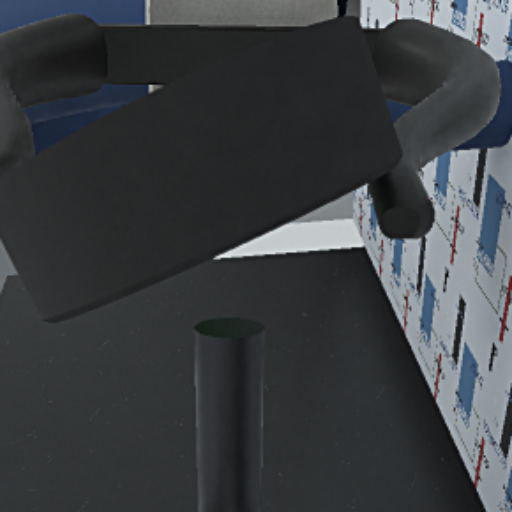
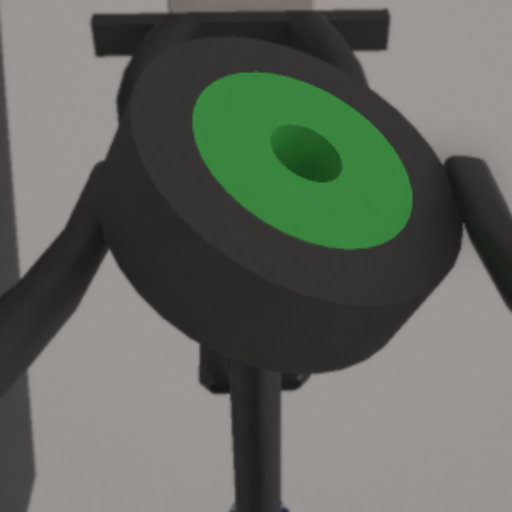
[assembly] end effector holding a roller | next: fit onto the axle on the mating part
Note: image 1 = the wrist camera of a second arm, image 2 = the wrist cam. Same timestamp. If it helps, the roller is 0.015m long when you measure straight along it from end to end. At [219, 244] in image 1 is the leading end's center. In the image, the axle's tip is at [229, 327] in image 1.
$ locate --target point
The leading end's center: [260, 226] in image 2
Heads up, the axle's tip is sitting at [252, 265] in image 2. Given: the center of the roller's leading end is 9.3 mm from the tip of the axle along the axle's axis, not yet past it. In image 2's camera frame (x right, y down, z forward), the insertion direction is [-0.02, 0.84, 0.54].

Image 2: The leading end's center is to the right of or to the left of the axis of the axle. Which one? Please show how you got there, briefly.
Leading end at [260, 226], axle at [252, 265]
Gap along the axis ≈ 9.3 mm
Pushed straight on, it lands at [261, 276]
Its miss has a component of 8.5 px right
Scale that way ≈ 6.93 px/mm
Offset = 8.5 / 6.93 = 1.2 mm
=> right

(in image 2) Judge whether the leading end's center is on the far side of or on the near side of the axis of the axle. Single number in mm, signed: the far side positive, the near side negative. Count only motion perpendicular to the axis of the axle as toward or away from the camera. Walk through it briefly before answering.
Image 2: leading end at [260, 226], axle at [252, 265]
Image 1: leading end at [219, 244], axle at [229, 327]
Let g be the gap along the axis, d the offset away from image 2's camera, and s the offset to the right in image 2
s ≈ 1.2 mm
In image 2 it looks 5.1 mm out along the axis: 0.74 g + 0.68 d = 5.1
In image 1 it looks 9.6 mm out along the axis: 0.96 g - 0.28 d + 0.01 s = 9.6
Solving: g = 9.2 mm, d = -2.6 mm
=> -2.6

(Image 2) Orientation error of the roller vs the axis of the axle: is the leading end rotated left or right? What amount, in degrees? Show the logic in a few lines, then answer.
Leading end at [260, 226]
10 mm back along its center line: [291, 177]
If it were straight, that would be at [260, 167]
The difference has a component of 30.9 px right
At about 7.72 px/mm, that's 30.9 / 7.72 = 4.0 mm
Its back end leans asin(4.0 / 10) = 24° that way, so its leading end points left
=> left, 24°

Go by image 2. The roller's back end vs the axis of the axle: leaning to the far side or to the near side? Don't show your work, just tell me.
near side
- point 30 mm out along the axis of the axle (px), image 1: [229, 41]
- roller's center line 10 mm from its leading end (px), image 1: [184, 159]
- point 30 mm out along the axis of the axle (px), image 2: [249, 85]
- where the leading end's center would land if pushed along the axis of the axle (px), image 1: [220, 321]
